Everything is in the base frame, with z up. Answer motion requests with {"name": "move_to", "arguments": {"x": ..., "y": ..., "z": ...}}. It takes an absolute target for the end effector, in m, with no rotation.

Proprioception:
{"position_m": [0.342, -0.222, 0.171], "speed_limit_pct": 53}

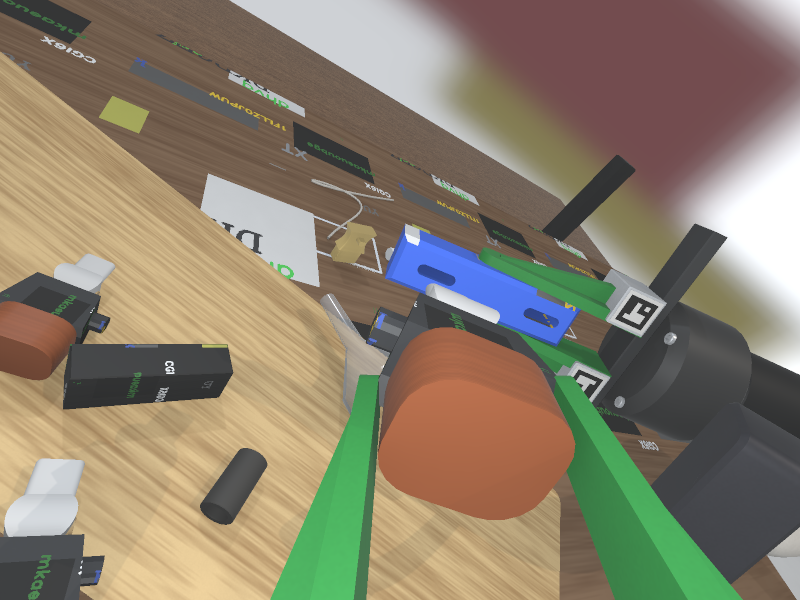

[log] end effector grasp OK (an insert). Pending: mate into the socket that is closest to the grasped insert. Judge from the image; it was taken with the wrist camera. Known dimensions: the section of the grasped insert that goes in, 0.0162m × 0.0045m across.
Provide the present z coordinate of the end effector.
0.171 m
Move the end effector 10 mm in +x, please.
{"name": "move_to", "arguments": {"x": 0.352, "y": -0.222, "z": 0.171}}
